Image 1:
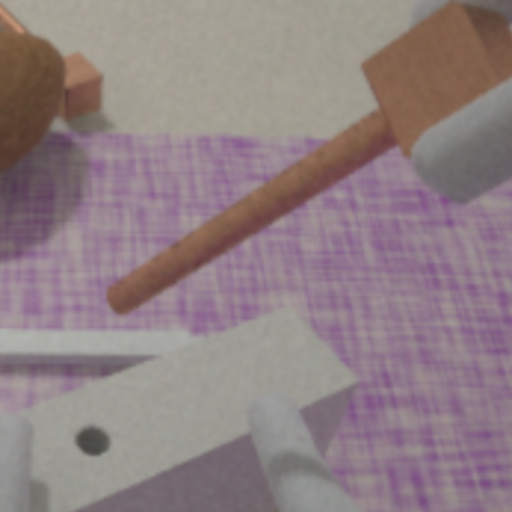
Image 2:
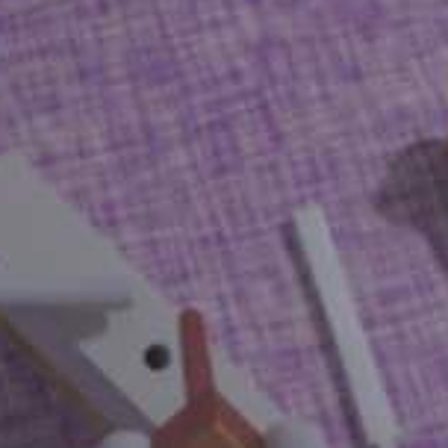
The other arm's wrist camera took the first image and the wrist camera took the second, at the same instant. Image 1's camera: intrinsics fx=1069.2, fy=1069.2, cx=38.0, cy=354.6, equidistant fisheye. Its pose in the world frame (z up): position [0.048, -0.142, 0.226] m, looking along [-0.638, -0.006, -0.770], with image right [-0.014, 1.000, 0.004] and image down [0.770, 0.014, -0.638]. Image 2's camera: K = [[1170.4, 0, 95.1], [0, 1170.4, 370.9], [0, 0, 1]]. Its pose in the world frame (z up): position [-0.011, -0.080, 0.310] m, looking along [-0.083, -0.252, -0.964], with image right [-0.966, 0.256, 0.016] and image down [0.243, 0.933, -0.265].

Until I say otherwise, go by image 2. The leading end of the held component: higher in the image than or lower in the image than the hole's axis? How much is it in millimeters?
0 mm
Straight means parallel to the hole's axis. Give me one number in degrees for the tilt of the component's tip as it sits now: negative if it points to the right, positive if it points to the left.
-6°
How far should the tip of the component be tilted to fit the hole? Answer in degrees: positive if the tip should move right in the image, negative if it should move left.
-6°
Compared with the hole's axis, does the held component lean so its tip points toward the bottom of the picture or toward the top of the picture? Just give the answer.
up
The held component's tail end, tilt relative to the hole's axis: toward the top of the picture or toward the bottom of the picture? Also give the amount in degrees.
32° down
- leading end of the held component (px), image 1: [119, 300]
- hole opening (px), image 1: [93, 440]
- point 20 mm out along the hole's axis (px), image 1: [112, 347]
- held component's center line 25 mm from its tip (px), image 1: [254, 212]
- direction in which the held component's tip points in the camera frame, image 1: [-0.56, 0.36, 0.75]
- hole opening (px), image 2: [156, 357]
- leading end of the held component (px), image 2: [190, 320]
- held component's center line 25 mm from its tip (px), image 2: [198, 373]
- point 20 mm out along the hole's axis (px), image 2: [172, 332]
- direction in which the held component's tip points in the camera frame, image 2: [0.03, -0.35, 0.94]
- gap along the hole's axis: 27 mm
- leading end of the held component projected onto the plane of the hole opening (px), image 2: [167, 355]
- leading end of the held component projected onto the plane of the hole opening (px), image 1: [93, 429]
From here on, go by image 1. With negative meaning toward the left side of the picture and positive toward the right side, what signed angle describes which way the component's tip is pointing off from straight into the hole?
-32°
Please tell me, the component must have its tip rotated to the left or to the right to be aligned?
To the right.
